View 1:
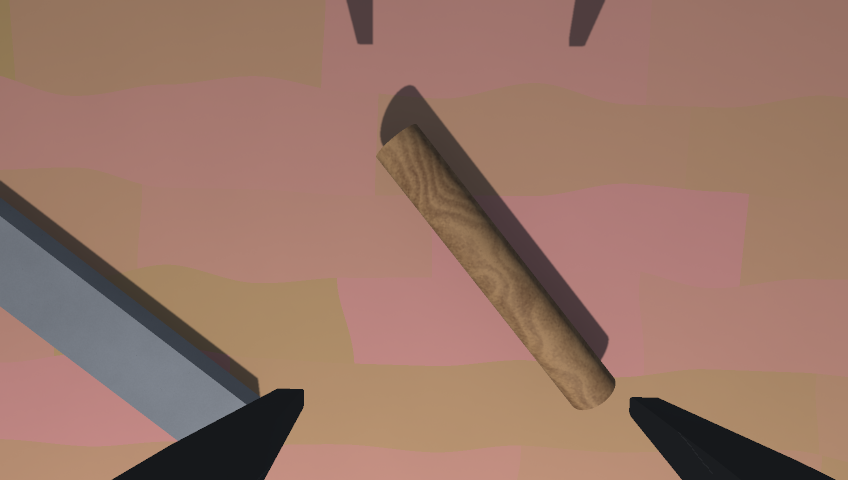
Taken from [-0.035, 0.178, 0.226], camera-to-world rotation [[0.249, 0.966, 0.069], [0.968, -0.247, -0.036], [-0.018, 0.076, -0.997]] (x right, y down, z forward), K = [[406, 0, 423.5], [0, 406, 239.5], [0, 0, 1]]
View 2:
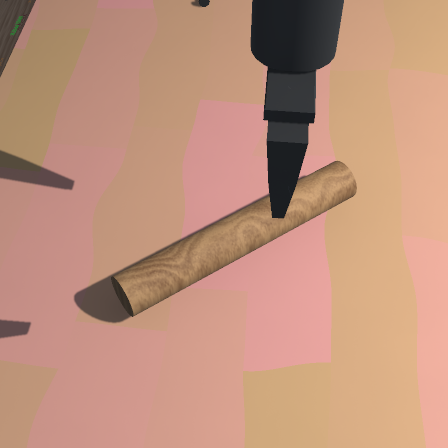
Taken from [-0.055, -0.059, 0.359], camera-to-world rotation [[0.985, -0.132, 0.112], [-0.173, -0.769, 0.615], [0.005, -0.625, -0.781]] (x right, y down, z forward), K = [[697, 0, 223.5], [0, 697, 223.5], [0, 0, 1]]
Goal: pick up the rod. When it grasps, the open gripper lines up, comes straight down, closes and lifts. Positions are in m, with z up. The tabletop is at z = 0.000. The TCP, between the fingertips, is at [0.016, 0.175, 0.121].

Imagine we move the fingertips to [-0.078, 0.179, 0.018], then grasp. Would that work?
No

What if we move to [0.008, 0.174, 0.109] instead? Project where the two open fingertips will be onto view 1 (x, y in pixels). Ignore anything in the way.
[305, 351] and [599, 357]

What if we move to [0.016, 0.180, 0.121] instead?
[321, 392] and [647, 400]

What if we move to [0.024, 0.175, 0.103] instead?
[328, 392] and [606, 399]

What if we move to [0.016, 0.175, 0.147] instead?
[265, 454] and [691, 466]
